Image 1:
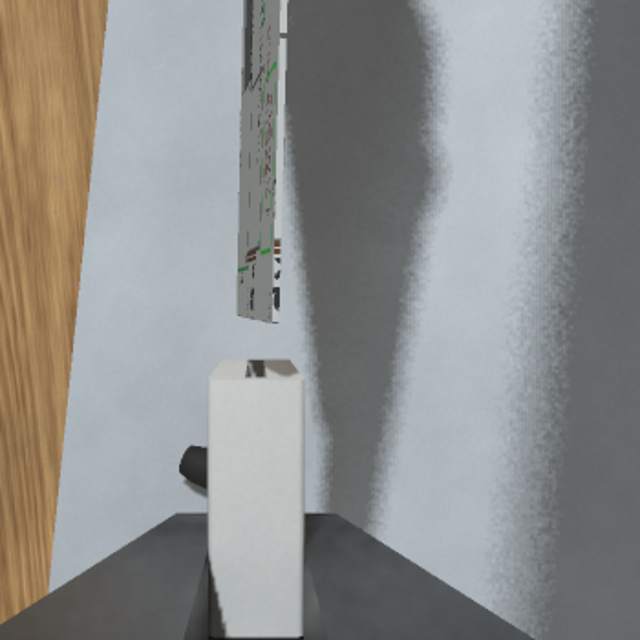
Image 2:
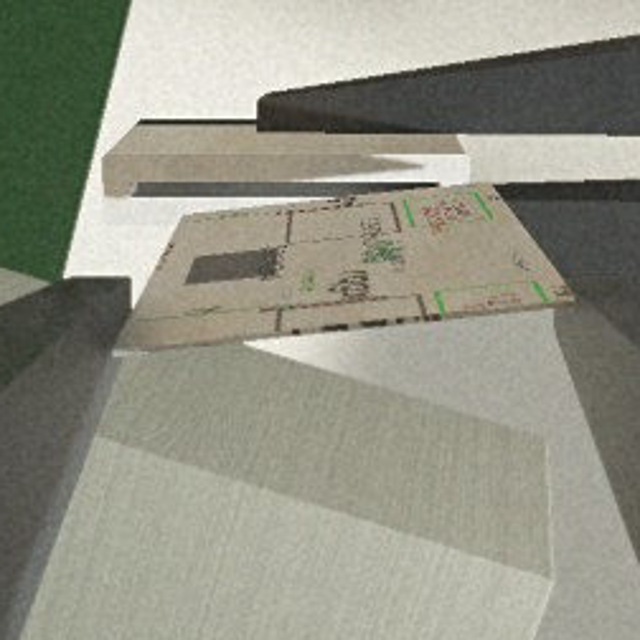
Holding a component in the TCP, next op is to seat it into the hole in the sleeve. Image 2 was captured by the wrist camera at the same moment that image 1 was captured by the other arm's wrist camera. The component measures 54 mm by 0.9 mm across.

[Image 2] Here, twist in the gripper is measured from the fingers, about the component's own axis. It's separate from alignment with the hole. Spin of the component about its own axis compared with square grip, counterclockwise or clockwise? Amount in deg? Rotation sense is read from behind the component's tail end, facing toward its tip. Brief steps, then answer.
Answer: Across its tip, its midline runs from (191, 215) to (481, 184)
Square in the fingers, that would run from (190, 200) to (481, 199)
So it's rolled about 6° counterclockwise
Answer: counterclockwise, 6 degrees
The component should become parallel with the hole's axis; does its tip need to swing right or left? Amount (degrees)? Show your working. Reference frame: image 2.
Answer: Tip at (336, 199)
50 mm back along its center line: (340, 260)
If it were straight, that would be at (334, 269)
The difference has a component of 6.2 px right
At about 7.12 px/mm, that's 6.2 / 7.12 = 0.9 mm
Its tail end leans asin(0.9 / 50) = 1° that way, so its tip points left
Answer: right, 1 degree
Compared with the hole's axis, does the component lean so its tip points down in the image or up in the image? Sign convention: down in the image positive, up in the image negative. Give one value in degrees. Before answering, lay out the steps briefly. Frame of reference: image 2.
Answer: Tip at (336, 199)
50 mm back along its center line: (340, 260)
If it were straight, that would be at (334, 269)
The difference has a component of 8.4 px up in the image
At about 6.91 px/mm, that's 8.4 / 6.91 = 1.2 mm
Its tail end leans asin(1.2 / 50) = 1° that way, so its tip points down in the image
Answer: 1
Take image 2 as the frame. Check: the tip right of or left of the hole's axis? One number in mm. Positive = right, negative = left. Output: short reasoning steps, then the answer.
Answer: Tip at (336, 199), hole at (286, 189)
Gap along the axis ≈ 8.0 mm
Pushed straight in, it lands at (336, 191)
Its miss has a component of 50.5 px right
Scale that way ≈ 5.52 px/mm
Offset = 50.5 / 5.52 = 9.1 mm
Answer: 9.1
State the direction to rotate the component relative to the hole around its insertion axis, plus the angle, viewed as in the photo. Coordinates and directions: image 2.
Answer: clockwise, 6°
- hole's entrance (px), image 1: (255, 367)
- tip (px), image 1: (254, 319)
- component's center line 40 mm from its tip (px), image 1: (260, 55)
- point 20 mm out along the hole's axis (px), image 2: (281, 212)
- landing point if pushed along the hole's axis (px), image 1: (254, 370)
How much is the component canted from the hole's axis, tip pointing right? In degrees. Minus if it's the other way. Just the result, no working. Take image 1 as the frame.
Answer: -1
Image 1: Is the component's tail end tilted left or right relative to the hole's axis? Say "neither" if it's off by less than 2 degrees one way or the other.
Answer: neither
